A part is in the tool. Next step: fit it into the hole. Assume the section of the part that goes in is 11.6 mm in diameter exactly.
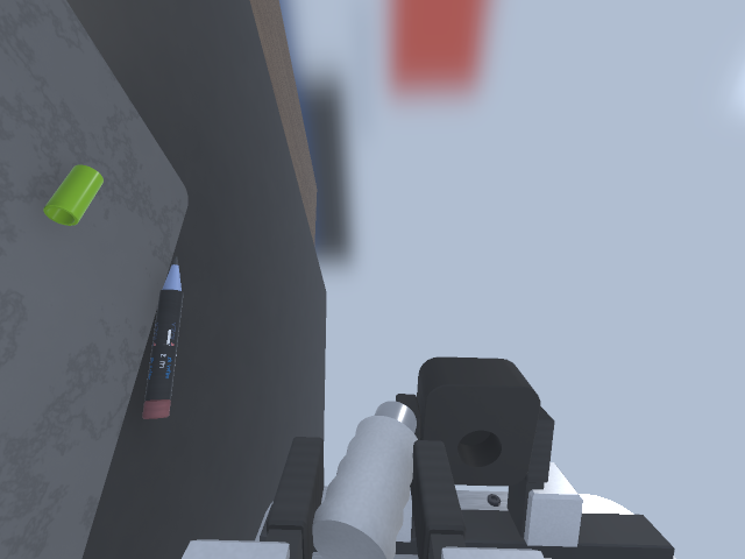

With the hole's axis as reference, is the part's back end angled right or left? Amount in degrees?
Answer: Left, 19.6°
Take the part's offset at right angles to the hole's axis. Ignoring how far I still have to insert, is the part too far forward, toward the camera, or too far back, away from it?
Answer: It's too far forward.
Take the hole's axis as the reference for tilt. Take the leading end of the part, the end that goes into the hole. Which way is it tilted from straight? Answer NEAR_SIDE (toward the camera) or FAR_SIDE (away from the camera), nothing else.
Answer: NEAR_SIDE
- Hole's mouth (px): [479, 449]
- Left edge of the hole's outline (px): [457, 453]
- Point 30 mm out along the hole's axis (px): [520, 554]
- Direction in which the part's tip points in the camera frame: [0.32, -0.37, 0.87]
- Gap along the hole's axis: 4 mm
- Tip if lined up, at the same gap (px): [483, 459]
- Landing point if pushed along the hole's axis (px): [395, 408]
